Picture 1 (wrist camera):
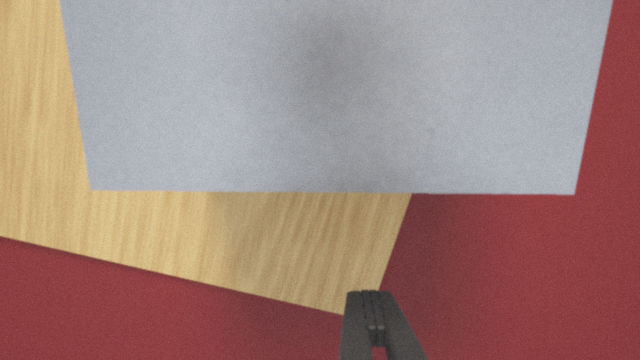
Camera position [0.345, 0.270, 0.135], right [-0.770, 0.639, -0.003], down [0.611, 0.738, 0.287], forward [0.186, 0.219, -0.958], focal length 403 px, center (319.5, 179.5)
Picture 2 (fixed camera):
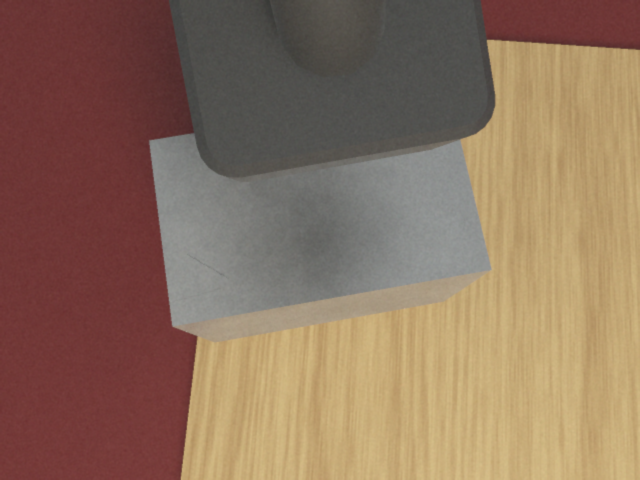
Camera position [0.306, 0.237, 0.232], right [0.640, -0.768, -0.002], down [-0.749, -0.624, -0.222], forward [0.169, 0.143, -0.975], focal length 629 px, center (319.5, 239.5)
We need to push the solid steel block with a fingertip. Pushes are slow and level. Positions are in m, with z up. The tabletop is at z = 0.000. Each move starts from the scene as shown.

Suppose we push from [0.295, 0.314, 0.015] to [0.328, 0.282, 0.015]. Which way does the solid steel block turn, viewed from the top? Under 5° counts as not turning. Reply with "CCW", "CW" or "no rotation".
no rotation

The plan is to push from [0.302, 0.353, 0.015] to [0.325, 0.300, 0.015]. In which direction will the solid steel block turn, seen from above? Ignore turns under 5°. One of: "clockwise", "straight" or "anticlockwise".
straight

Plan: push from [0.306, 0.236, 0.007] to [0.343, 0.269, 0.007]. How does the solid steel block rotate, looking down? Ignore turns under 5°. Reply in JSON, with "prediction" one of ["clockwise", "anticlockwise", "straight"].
{"prediction": "straight"}

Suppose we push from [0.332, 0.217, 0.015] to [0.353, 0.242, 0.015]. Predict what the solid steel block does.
It slides, and turns counterclockwise by about 15° (seen from above).

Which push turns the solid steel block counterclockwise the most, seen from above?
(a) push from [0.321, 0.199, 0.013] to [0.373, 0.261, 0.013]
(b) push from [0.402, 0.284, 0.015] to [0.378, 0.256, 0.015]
(a)

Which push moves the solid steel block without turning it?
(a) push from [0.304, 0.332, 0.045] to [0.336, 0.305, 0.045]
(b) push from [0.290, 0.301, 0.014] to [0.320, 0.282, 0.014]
(b)

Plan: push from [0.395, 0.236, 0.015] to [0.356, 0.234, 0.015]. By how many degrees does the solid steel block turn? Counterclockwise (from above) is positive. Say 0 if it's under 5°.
-18

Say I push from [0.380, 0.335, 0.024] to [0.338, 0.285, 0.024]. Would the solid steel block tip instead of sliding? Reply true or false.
false
